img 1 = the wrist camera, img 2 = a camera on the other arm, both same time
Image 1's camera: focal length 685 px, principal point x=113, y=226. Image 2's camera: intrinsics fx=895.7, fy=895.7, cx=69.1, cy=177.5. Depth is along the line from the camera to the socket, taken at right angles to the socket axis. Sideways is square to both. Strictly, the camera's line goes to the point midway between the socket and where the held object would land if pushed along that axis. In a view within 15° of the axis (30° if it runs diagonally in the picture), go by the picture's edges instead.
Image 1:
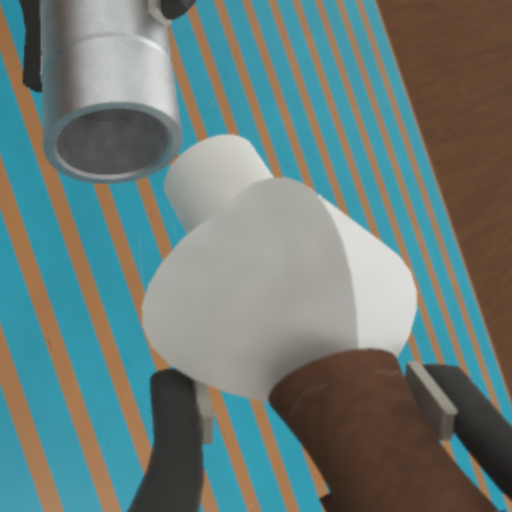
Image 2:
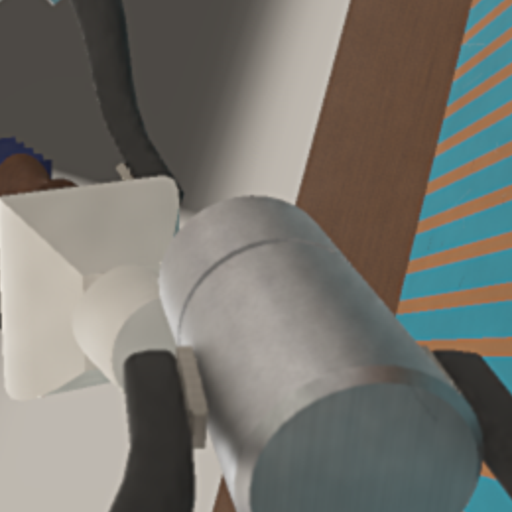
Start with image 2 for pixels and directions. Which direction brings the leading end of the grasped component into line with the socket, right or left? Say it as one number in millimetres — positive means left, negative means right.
-17.3

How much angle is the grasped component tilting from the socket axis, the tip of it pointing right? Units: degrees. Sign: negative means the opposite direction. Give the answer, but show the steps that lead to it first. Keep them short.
Tip at x=162, y=349
50 mm back along its center line: x=58, y=258
If it were straight, that would be at x=123, y=230
The difference has a component of 69.8 px left
At about 4.51 px/mm, that's 69.8 / 4.51 = 15.5 mm
Its rear end leans asin(15.5 / 50) = 18° that way, so its tip points right
Final answer: 18

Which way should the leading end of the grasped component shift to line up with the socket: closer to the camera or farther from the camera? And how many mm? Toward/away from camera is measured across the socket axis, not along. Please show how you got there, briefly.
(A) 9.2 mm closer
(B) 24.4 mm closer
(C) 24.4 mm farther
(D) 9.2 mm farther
Image 2: tip at x=162, y=349, socket at x=245, y=276
Image 1: tip at x=207, y=168, socket at x=113, y=146
Let g be the gap along the axis, d the offset away from image 2's camera, and s the offset to the right in image 2
s ≈ -17.3 mm
In image 2 it looks -4.1 mm out along the axis: 0.51 g - 0.85 d - 0.1 s = -4.1
In image 1 it looks 6.1 mm out along the axis: 0.81 g + 0.57 d + 0.13 s = 6.1
Solving: g = 3.9 mm, d = 9.2 mm
Final answer: A
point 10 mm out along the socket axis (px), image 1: x=116, y=188
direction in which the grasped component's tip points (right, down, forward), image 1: [-0.36, -0.76, 0.54]
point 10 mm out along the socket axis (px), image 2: x=230, y=250
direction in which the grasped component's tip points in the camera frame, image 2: [0.37, 0.23, -0.90]
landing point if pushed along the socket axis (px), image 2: x=166, y=362
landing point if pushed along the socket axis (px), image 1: x=204, y=153

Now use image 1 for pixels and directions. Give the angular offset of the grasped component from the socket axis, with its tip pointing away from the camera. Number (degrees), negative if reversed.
4
